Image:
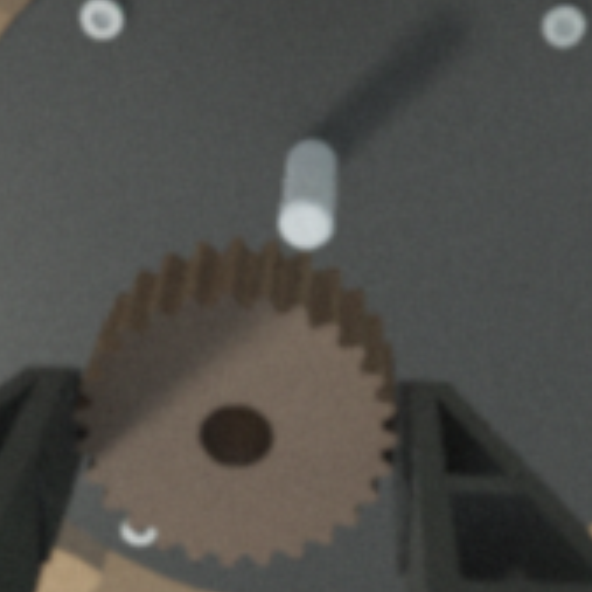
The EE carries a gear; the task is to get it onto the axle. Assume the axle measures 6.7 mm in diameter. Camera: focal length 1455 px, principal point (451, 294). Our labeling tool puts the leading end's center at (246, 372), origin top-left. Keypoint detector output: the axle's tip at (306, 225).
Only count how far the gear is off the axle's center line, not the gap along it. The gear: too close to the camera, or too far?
Too close
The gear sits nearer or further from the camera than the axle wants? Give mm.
Nearer, 1.8 mm.
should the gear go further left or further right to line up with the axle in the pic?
further right
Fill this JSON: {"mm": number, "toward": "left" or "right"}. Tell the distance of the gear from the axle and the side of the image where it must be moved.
{"mm": 4.8, "toward": "right"}
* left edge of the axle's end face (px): (285, 222)
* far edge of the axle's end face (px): (304, 244)
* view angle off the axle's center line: 24°
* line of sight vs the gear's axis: 30°
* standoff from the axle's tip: 42.8 mm
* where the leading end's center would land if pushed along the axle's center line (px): (270, 207)
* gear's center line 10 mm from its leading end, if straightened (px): (238, 424)
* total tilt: 0°
